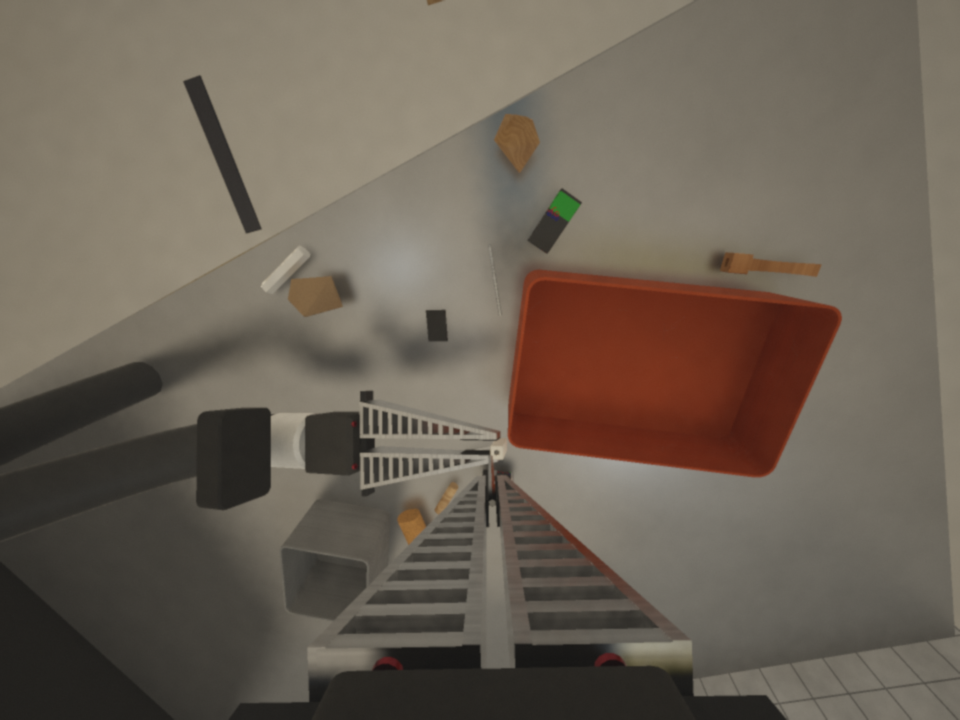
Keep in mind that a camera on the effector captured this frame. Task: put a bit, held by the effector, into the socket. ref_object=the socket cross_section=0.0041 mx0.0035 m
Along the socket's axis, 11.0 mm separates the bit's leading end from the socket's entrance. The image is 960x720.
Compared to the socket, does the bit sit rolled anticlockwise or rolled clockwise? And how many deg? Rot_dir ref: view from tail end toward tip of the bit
Hard to tell from this view: somewhere between 23° clockwise and 21° anticlockwise. A closer look or another angle would help.
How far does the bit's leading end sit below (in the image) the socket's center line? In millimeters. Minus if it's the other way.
0.7
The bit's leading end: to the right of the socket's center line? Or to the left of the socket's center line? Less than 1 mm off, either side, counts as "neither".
Left
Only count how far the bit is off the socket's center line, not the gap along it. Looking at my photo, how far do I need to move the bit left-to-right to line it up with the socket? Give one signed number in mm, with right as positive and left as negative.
+2.7 mm
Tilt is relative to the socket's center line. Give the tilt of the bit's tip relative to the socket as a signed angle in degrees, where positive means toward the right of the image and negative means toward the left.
-8°
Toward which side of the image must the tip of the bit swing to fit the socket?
Right
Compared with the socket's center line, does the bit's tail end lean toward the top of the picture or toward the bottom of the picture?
Down
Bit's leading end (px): (490, 457)
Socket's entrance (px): (496, 452)
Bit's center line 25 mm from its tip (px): (491, 469)
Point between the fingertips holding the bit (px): (491, 487)
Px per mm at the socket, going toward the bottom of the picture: 1.5
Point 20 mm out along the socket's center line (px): (492, 459)
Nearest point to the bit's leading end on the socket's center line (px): (494, 456)
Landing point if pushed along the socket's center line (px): (492, 453)
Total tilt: 9°
